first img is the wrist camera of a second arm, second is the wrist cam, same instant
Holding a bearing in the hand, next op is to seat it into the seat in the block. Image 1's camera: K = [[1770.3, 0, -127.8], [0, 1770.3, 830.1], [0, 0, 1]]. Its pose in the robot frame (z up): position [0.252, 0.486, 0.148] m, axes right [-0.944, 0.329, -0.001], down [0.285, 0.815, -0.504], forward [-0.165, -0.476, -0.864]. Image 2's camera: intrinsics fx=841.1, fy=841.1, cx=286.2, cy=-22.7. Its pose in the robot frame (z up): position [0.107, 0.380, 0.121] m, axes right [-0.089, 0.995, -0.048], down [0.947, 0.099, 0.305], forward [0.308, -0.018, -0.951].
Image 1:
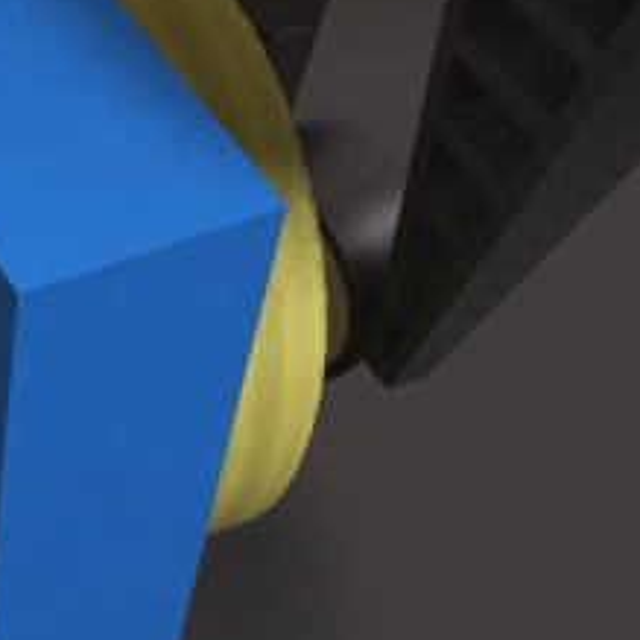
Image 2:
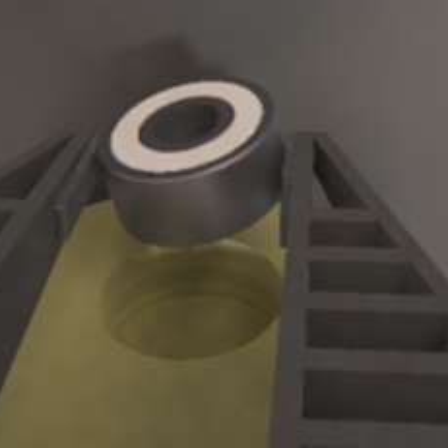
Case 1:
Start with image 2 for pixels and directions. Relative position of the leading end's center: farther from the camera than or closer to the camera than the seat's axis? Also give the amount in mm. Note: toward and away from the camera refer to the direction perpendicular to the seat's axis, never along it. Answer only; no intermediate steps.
farther, 5.0 mm
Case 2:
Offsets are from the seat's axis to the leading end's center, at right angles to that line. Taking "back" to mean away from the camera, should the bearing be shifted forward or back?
forward
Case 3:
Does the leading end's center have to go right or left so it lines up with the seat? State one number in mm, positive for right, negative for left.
-1.9
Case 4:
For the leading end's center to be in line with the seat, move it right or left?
left
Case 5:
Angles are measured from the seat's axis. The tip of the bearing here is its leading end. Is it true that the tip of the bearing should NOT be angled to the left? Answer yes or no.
no
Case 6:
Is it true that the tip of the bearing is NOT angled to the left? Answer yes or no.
yes
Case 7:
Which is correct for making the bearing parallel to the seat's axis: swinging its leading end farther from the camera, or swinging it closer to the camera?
closer
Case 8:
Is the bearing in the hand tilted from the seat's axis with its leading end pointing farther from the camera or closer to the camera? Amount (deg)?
farther, 4.8°
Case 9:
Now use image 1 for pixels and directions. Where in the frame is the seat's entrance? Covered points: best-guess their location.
(168, 265)
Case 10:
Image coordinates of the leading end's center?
(279, 275)
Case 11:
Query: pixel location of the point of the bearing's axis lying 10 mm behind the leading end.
(357, 227)
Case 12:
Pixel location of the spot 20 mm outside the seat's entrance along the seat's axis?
(347, 206)
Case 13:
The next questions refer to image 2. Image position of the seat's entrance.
(192, 292)
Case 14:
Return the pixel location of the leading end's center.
(202, 185)
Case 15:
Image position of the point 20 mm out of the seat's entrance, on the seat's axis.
(187, 157)
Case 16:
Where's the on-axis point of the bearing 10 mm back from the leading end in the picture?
(186, 122)
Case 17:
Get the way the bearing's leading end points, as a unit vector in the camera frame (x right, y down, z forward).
[0.17, 0.90, 0.40]
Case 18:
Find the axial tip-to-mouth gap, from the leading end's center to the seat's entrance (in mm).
12.9 mm
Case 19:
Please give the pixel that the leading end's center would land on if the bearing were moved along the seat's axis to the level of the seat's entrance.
(205, 267)
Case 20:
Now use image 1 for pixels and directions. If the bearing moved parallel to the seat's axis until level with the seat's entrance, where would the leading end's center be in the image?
(166, 313)
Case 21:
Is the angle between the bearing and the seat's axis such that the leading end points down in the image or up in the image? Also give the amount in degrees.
down, 11.6°
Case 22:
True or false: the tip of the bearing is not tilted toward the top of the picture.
True
